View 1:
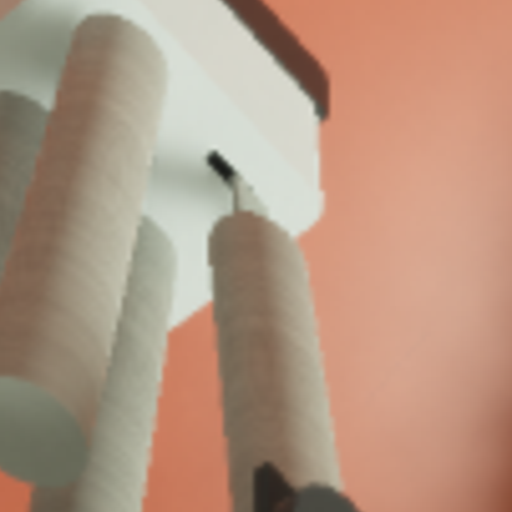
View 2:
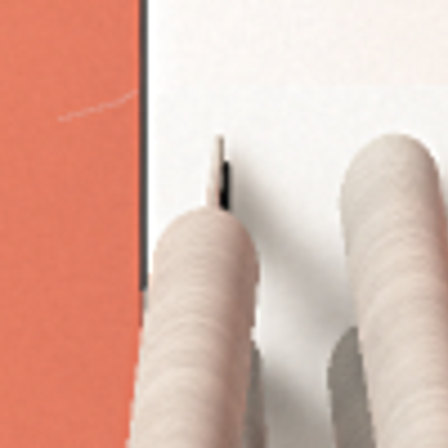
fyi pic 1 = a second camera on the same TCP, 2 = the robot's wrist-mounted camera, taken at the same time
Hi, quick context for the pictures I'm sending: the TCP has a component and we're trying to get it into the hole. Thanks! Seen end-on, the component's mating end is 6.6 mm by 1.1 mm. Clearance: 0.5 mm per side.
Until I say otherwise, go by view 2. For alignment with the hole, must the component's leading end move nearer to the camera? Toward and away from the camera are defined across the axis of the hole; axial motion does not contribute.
No
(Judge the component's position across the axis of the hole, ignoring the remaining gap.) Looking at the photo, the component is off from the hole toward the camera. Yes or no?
Yes
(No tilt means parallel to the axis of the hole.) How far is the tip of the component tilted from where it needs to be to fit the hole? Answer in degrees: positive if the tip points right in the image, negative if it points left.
+5°
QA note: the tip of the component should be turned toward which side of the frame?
Left
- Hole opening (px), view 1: (229,175)
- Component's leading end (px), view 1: (249,193)
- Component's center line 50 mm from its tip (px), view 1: (279,435)
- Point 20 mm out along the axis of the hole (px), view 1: (224,262)
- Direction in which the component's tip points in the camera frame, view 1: [-0.06, -0.23, 0.97]
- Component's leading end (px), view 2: (216,166)
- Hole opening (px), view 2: (219,197)
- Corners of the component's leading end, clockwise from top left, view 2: (213,133), (225,134), (219,199), (208,198)
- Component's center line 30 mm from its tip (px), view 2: (194,364)
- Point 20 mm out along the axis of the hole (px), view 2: (226,324)
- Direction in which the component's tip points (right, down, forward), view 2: [0.09, -0.65, 0.76]
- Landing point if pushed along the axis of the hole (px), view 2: (216,165)
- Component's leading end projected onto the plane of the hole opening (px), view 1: (249,193)
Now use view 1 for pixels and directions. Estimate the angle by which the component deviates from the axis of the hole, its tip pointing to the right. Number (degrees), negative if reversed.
-4
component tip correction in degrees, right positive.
4
